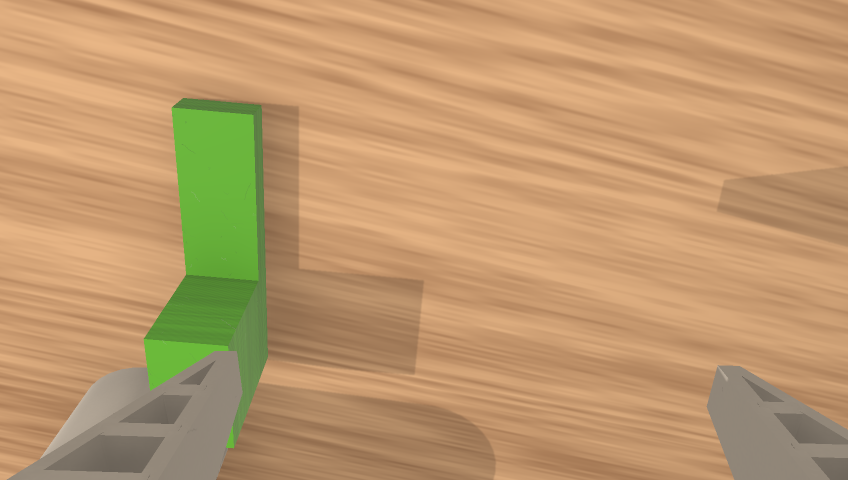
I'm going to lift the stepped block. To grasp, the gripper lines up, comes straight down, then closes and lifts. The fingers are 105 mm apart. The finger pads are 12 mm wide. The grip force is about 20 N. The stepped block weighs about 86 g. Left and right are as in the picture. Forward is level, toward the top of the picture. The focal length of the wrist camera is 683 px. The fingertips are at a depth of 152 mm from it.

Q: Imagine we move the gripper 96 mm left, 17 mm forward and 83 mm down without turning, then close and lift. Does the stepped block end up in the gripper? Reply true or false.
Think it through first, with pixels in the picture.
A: Open fingertips: (4, 163) and (329, 171)
Their height above the table: 38 mm
Way in: clear.
Between the pads: nothing. They close 26 mm short of it.
Answer: false
